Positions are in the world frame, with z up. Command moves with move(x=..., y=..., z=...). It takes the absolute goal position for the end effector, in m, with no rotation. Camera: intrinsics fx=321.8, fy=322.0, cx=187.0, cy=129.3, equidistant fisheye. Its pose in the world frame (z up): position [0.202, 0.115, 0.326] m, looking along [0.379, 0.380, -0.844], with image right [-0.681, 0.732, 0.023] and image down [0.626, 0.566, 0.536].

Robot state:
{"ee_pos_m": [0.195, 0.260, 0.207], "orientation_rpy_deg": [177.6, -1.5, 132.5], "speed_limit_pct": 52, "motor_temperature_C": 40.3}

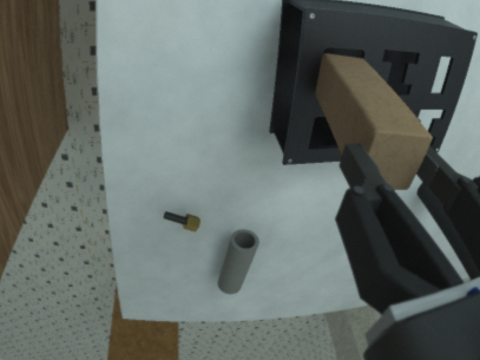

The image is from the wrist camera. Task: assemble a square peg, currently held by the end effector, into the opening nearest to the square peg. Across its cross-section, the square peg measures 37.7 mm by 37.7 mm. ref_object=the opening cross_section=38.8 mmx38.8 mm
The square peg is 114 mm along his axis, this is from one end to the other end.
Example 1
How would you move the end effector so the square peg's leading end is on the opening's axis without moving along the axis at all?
move(x=0.190, y=0.259, z=0.207)
